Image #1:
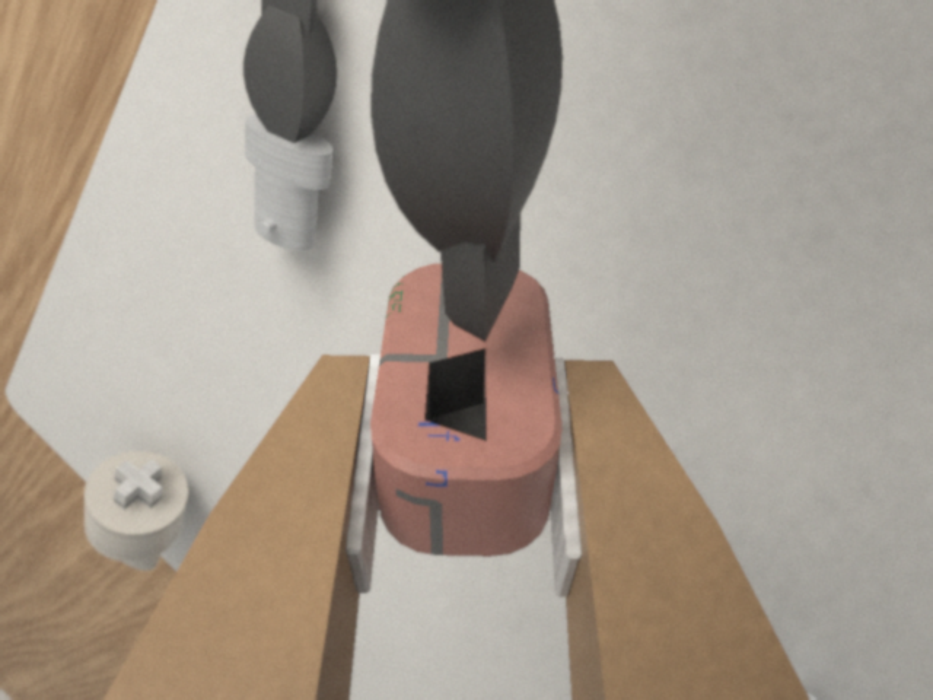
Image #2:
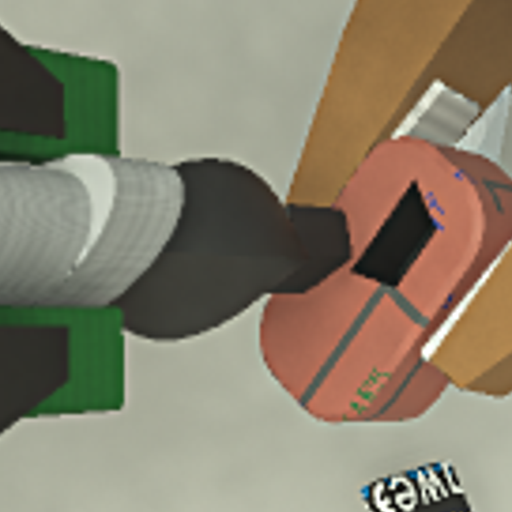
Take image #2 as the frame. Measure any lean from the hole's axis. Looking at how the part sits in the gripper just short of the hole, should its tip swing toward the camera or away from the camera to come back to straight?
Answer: Its tip should swing 2° toward the camera.
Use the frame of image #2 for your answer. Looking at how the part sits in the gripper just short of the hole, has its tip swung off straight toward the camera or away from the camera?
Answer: Its tip has swung 2° away from the camera.
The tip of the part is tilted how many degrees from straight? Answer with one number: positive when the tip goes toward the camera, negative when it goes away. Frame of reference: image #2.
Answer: -2°
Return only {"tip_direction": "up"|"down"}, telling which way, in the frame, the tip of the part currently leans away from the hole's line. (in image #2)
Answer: {"tip_direction": "up"}
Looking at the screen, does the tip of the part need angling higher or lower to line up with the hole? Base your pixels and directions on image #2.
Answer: Lower
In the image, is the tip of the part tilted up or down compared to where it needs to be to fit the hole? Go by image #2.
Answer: up
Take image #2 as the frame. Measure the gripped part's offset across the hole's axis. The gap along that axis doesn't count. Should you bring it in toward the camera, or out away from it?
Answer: In toward the camera
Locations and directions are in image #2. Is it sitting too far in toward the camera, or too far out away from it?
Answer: Too far out away from it
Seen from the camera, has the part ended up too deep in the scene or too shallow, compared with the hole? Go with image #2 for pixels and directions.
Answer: Too deep
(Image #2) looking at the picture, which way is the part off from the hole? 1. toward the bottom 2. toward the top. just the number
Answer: 1
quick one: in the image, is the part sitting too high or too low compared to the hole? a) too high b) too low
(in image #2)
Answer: b
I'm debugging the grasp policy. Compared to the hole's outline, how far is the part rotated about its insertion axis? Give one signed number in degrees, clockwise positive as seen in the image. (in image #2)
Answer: 19°
